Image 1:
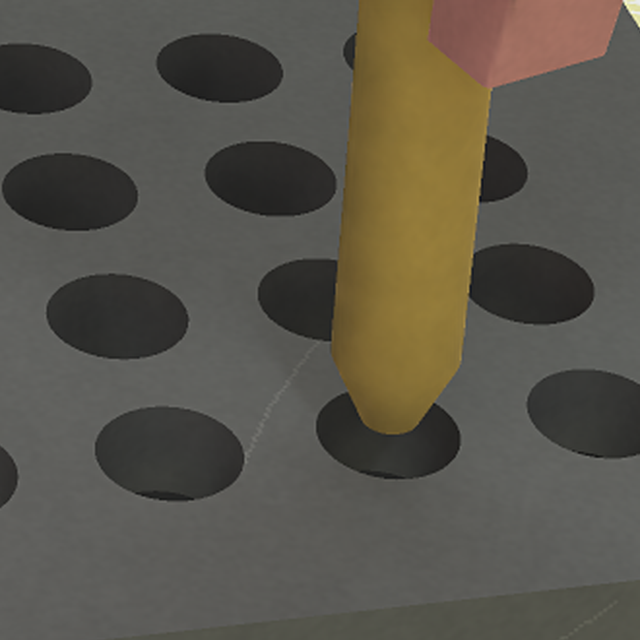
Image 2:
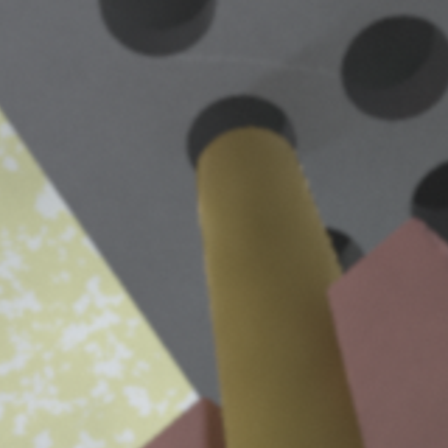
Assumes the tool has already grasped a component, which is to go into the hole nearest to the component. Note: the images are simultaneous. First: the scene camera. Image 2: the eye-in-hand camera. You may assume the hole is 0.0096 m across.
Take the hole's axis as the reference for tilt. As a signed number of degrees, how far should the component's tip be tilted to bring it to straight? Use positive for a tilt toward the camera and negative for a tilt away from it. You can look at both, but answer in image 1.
-3°
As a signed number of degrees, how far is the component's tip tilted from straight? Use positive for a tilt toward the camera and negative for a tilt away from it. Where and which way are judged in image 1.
+3°
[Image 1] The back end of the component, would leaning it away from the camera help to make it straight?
No
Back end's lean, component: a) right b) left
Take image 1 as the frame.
b
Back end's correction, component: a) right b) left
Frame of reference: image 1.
a
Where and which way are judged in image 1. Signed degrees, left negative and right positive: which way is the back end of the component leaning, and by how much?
-3°
